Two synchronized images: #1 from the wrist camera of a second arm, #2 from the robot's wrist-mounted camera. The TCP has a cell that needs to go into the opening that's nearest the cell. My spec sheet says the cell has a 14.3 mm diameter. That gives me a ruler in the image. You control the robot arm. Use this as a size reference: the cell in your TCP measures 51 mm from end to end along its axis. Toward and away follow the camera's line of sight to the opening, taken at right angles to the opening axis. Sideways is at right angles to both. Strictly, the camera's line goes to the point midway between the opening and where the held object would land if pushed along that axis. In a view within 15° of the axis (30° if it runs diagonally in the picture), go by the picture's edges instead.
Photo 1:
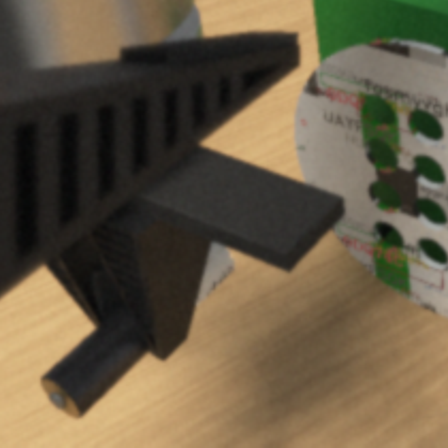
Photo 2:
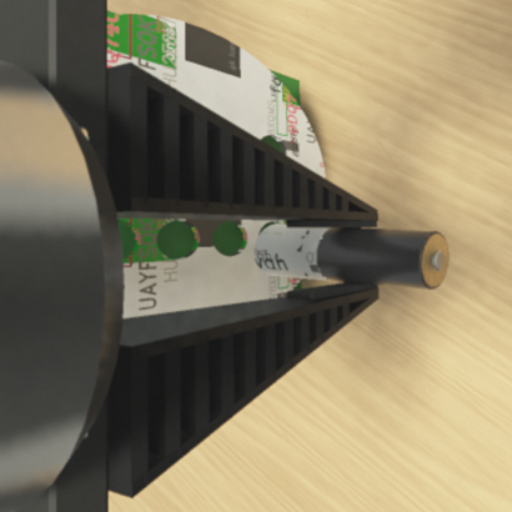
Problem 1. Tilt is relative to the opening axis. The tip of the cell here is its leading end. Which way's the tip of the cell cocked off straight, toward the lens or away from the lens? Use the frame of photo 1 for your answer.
Toward
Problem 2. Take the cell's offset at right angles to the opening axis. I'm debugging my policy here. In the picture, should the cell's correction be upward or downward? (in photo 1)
Downward
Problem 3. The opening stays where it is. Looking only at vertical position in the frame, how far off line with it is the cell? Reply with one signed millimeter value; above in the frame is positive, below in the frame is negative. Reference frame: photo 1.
+2.1 mm
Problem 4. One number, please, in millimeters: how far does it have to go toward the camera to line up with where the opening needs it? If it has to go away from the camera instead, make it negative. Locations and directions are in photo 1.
+2.1 mm
